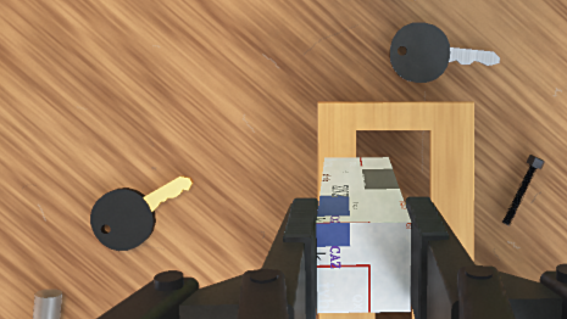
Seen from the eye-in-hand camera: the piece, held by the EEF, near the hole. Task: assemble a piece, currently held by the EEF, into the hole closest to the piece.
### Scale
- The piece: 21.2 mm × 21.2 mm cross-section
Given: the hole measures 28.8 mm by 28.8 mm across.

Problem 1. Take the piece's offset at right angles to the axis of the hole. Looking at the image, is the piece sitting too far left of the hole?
Yes
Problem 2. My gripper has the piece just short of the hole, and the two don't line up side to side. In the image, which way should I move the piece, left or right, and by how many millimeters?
Right, 14.0 mm
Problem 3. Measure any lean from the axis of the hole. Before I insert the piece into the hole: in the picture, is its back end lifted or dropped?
Dropped
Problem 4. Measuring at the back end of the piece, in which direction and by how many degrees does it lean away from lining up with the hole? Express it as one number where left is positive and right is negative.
-1.9°
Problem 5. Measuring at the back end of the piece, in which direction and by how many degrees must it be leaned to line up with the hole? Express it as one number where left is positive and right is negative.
+1.9°
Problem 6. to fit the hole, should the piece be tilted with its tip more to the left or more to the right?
right
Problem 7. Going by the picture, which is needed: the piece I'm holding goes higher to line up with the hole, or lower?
higher
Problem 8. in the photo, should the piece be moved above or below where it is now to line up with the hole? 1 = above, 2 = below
1
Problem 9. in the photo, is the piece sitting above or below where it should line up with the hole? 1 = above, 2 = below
2
